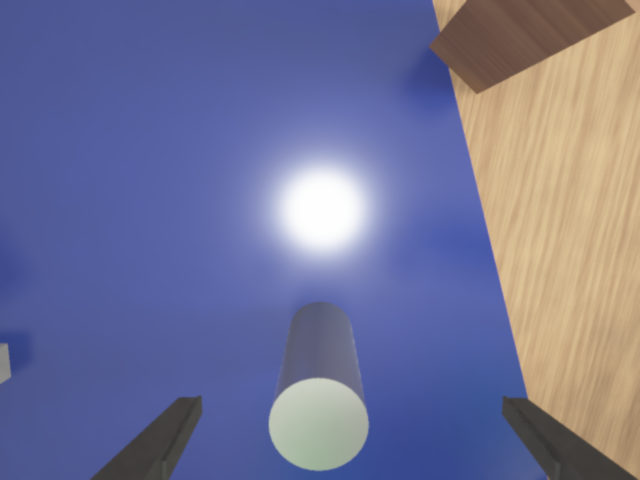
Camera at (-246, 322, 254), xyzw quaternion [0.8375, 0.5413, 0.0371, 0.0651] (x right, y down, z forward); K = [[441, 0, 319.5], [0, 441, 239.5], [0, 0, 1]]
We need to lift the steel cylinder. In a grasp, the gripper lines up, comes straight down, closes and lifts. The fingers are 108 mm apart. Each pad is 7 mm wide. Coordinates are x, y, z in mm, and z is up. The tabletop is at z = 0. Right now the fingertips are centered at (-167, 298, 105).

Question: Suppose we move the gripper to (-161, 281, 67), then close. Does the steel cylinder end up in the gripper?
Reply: Yes

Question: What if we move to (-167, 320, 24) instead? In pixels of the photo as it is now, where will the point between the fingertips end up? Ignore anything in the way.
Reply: (380, 310)

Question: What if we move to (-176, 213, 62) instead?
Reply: (171, 408)

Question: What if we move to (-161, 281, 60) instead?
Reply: (317, 379)

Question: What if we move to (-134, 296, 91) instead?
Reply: (379, 458)

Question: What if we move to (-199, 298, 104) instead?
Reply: (315, 325)

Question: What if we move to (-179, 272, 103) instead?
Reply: (275, 400)

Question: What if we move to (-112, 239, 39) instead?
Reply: (284, 469)
